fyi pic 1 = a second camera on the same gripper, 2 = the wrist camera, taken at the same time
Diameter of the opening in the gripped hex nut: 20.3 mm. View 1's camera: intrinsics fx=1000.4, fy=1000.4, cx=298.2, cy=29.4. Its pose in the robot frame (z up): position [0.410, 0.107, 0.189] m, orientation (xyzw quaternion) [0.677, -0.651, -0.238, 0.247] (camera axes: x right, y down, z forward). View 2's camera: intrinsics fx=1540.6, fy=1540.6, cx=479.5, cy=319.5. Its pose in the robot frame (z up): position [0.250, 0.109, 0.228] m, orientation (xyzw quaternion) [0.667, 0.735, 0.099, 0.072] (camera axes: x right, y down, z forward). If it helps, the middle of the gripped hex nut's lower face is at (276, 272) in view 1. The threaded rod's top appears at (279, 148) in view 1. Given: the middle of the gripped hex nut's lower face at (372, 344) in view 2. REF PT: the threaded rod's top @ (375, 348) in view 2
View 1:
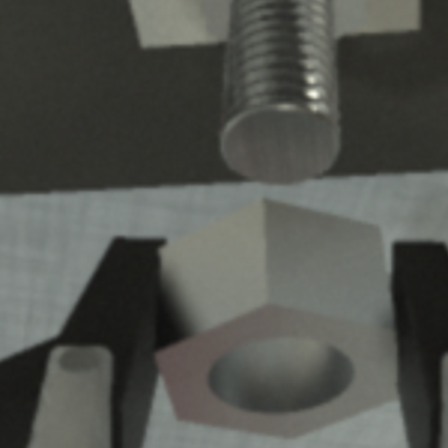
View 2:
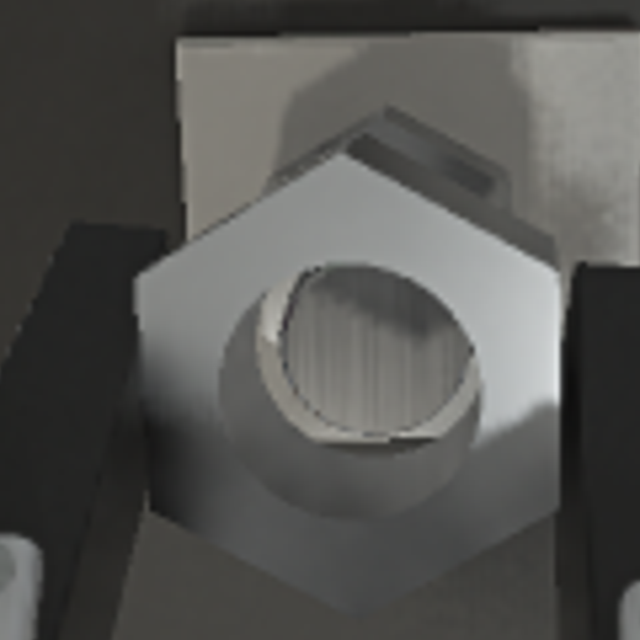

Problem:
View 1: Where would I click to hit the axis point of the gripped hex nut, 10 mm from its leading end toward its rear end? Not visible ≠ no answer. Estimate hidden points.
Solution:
(279, 332)
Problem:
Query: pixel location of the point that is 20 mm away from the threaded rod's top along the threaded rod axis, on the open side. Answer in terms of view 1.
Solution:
(277, 248)
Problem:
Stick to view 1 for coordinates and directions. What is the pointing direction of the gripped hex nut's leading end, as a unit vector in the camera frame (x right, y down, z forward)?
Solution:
[-0.06, -0.67, 0.74]
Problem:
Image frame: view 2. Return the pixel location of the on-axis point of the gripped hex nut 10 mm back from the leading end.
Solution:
(359, 372)
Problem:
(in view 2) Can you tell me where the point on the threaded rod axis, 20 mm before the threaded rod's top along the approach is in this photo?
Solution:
(365, 406)
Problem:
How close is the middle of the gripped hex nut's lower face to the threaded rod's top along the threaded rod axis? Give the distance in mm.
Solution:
20 mm
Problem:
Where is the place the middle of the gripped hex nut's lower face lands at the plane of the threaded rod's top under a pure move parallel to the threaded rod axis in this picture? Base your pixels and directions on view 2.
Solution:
(380, 293)
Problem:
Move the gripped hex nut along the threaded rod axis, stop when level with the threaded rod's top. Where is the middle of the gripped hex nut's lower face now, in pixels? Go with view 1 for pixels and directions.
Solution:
(278, 172)
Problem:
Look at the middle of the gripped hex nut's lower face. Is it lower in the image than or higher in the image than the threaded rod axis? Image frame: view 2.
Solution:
higher
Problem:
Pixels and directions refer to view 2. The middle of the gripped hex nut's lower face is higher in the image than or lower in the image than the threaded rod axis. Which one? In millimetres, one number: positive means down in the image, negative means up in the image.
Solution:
-6
